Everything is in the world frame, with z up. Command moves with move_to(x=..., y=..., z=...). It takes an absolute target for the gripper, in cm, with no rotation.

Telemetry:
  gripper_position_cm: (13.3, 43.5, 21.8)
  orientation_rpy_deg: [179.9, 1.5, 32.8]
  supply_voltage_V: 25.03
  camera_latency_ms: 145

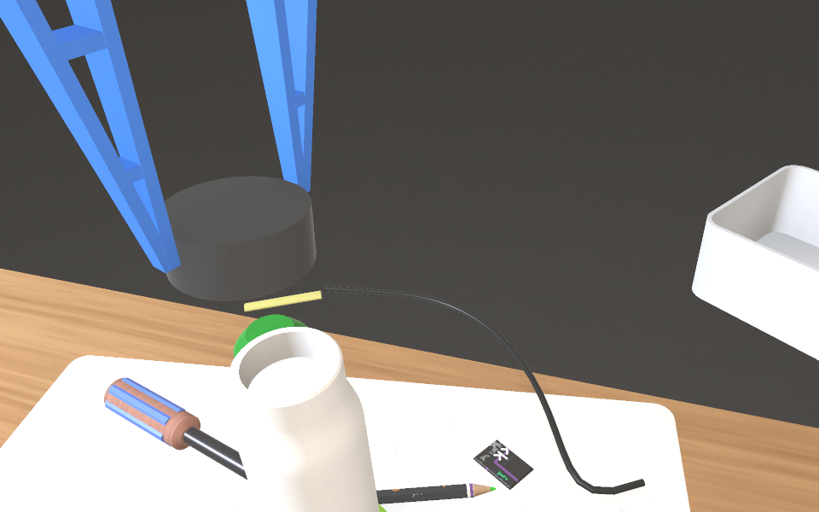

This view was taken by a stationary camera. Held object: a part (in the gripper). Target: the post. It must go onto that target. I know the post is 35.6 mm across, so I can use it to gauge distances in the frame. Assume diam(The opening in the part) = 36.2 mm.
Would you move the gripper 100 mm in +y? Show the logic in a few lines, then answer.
Now at (13.3, 43.5, 21.8)
Move by (0.0, 10.0, 0.0)
x: 13.3 + 0.0 = 13.3
y: 43.5 + 10.0 = 53.5
z: 21.8 + 0.0 = 21.8
Answer: move_to(x=13.3, y=53.5, z=21.8)
